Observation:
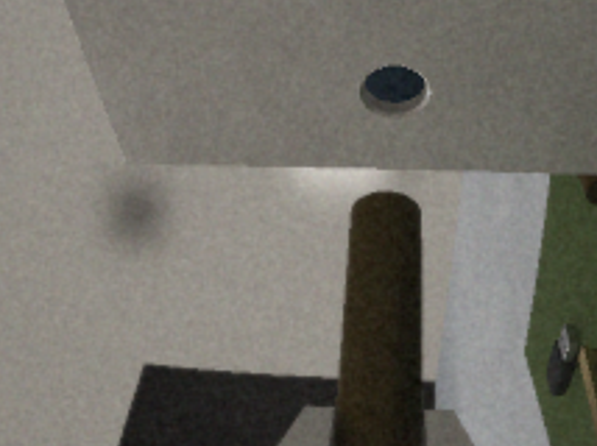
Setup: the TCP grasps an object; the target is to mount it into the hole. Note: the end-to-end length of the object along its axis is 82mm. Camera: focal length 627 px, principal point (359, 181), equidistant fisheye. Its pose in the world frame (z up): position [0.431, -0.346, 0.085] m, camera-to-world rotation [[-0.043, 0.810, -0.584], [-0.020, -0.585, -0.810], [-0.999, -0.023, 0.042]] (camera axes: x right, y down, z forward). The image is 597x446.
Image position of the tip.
(386, 214)
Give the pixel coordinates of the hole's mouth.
(394, 92)
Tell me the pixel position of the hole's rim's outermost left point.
(362, 92)
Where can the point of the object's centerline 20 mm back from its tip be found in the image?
(382, 318)
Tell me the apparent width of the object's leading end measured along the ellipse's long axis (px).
71 px
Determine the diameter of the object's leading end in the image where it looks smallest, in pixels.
45 px
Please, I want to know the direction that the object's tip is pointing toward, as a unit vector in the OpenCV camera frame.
[0.05, -0.74, 0.67]
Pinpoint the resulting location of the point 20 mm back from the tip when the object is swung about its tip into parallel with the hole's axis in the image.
(383, 320)
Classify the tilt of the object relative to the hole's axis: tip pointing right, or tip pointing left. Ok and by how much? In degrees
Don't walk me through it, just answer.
0 degrees
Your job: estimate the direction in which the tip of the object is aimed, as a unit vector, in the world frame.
[-0.99, -0.12, 0.00]
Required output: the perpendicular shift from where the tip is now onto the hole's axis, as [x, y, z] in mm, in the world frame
[0.3, -3.1, -1.3]
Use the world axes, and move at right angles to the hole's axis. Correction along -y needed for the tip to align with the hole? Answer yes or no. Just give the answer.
yes
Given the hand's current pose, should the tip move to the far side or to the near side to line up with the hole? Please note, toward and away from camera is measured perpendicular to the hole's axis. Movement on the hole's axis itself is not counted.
far side
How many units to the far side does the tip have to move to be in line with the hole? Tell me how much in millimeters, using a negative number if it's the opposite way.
3
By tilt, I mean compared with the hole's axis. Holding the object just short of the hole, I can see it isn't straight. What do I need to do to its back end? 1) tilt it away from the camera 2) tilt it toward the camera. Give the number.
1
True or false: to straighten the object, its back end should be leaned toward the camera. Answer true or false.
false
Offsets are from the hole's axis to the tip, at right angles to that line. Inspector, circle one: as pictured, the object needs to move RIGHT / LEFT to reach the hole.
Right
